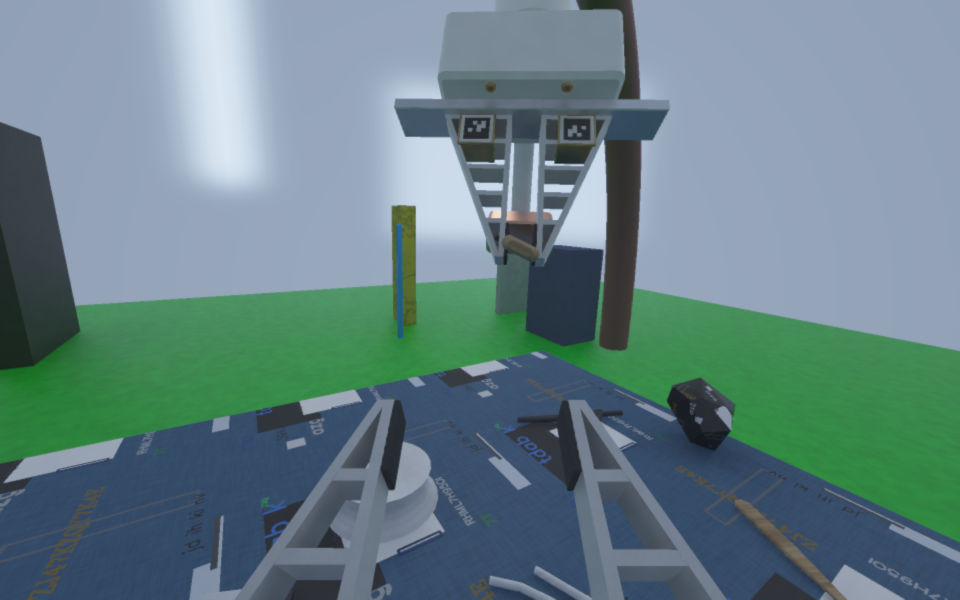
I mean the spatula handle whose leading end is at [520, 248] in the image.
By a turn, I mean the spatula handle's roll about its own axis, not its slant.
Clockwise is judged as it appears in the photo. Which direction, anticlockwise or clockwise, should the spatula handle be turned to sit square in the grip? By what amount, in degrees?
Anticlockwise, 24°

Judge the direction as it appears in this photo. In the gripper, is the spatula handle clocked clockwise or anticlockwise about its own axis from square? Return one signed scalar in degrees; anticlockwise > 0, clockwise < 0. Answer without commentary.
-24

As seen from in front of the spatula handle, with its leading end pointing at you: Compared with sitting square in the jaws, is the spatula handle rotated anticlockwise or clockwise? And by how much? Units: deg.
Clockwise, 24°

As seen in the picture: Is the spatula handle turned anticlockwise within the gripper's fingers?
No
